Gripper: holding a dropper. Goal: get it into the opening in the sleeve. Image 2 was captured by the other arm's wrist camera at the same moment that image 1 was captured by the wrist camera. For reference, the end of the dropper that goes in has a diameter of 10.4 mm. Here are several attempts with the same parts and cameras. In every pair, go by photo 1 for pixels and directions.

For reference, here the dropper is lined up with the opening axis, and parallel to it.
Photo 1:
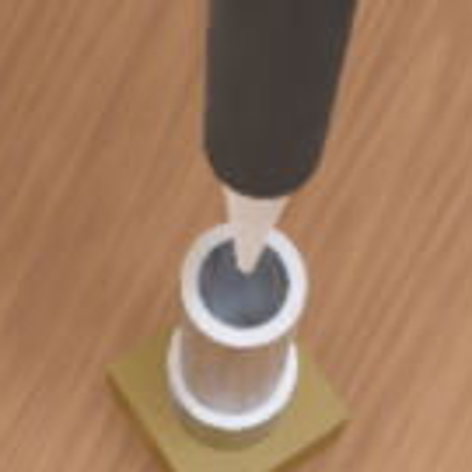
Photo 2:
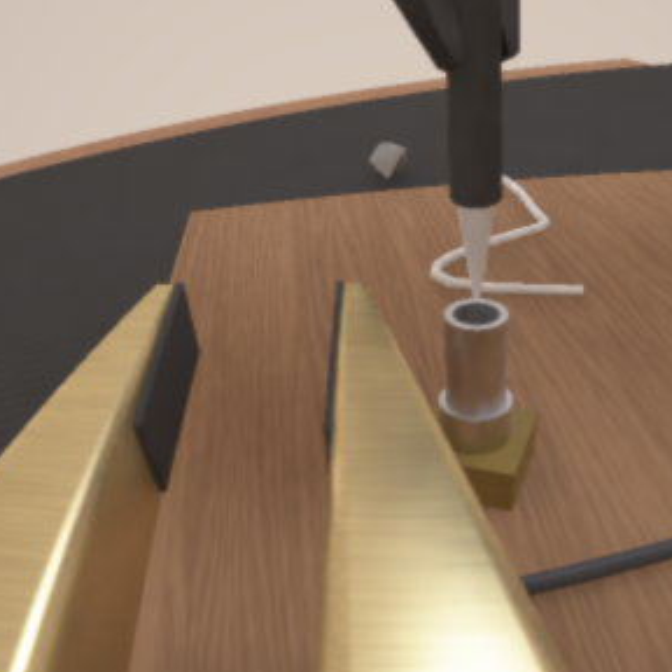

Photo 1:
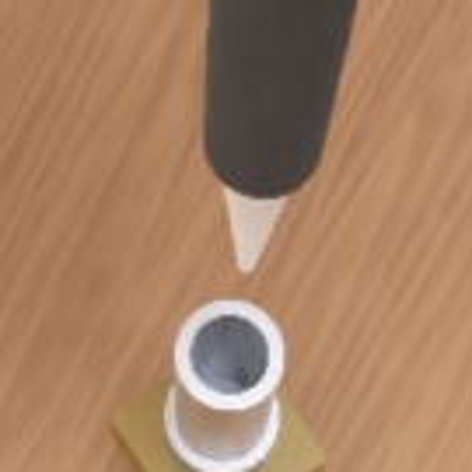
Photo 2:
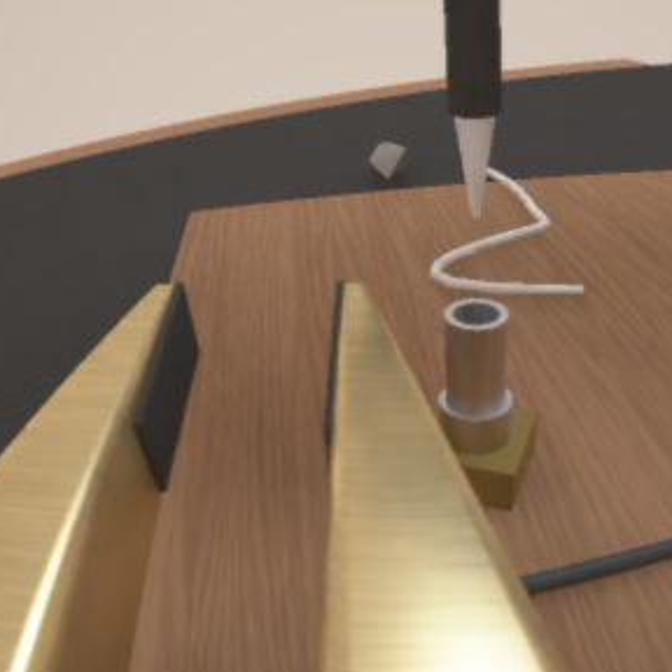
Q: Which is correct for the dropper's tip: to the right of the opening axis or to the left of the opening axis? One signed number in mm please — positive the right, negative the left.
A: 0.7

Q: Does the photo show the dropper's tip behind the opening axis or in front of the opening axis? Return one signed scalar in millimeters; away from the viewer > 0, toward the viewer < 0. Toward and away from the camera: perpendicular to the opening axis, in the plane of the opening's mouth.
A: 1.1
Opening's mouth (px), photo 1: x=229, y=355

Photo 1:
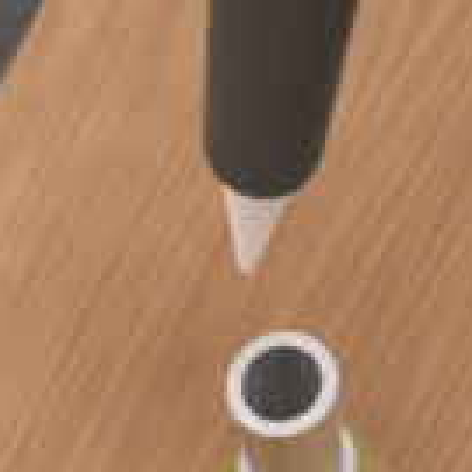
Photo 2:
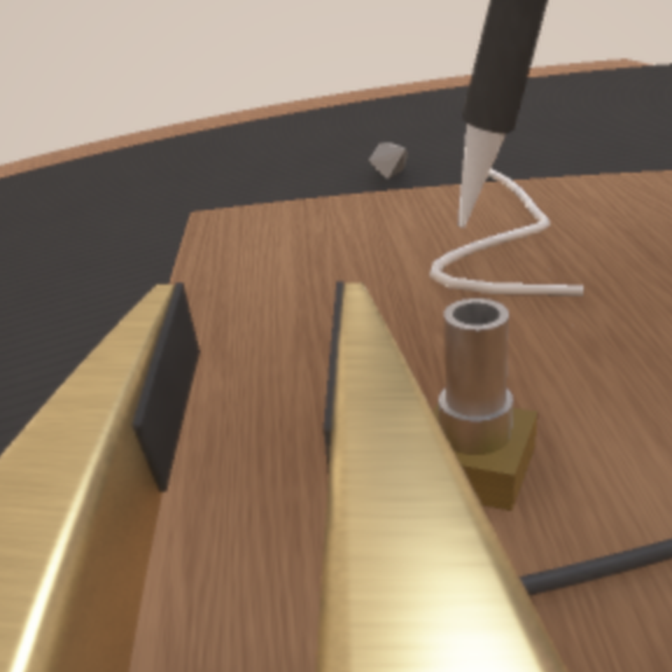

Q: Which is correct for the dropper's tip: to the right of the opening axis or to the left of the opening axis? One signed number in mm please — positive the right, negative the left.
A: -1.7

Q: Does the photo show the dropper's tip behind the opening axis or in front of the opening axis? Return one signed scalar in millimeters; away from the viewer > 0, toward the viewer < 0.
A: 3.7
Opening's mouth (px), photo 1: x=281, y=383

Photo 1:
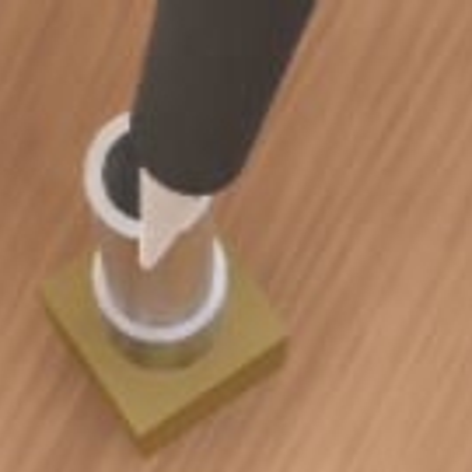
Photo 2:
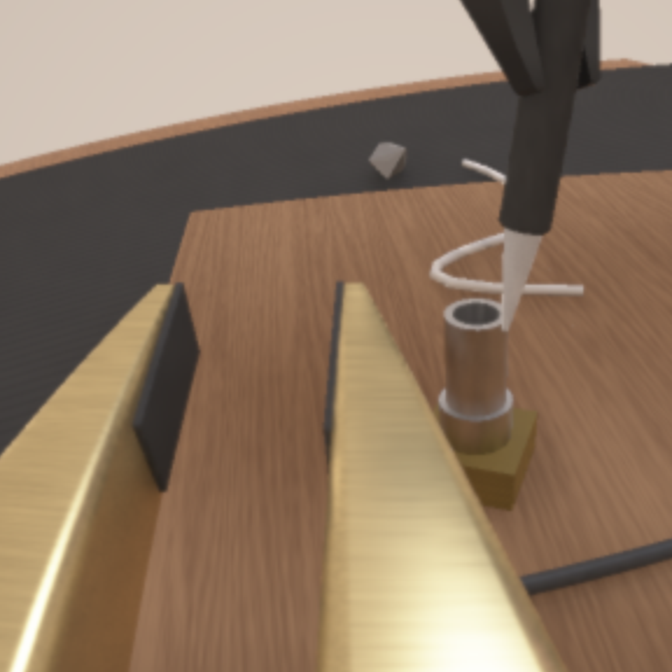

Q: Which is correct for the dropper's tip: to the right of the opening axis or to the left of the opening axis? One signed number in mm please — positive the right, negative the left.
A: -1.6

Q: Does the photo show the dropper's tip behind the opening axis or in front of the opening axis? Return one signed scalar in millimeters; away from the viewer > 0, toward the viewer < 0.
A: -12.1
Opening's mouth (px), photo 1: x=149, y=173
